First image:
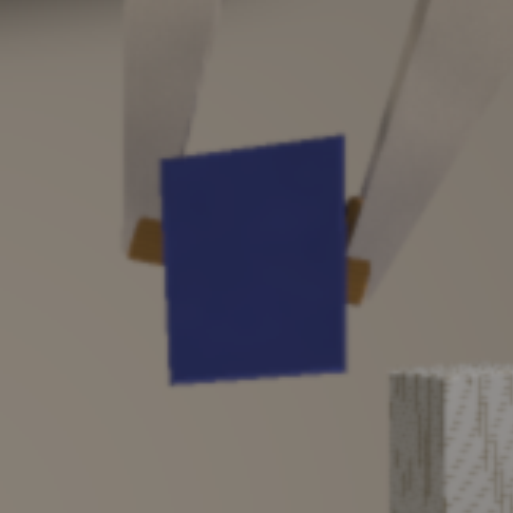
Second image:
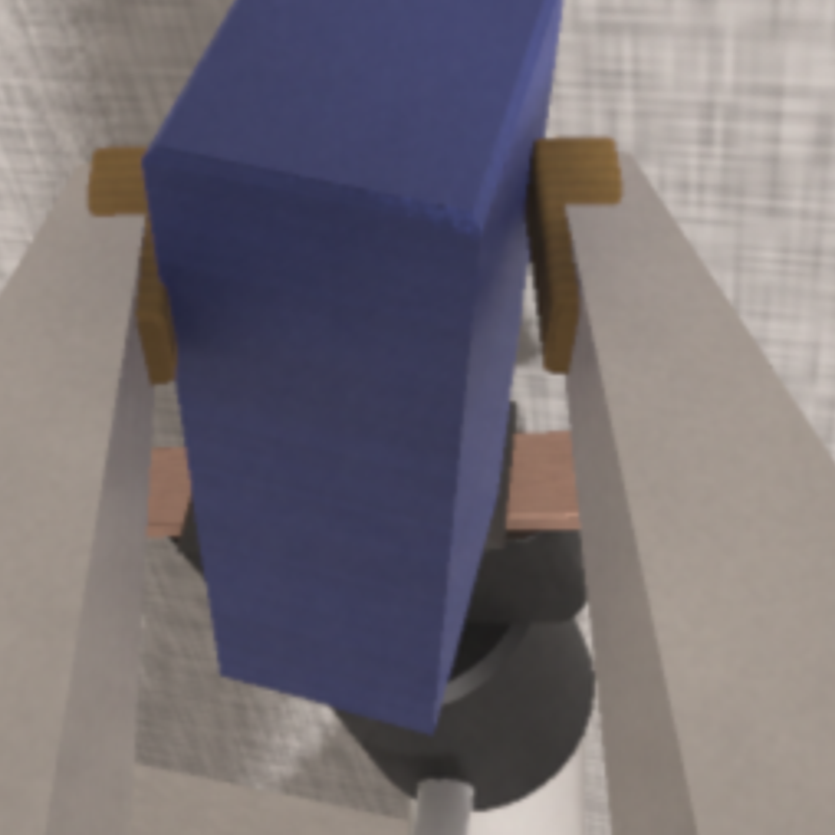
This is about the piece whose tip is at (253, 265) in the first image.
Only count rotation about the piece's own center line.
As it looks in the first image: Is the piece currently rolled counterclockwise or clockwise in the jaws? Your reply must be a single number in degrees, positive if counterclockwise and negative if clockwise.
17.4
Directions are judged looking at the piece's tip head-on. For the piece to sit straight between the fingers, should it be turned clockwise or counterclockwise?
clockwise
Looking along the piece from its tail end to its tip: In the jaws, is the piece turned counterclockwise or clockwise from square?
clockwise
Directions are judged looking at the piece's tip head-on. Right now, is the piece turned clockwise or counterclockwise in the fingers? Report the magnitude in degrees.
17.4° counterclockwise
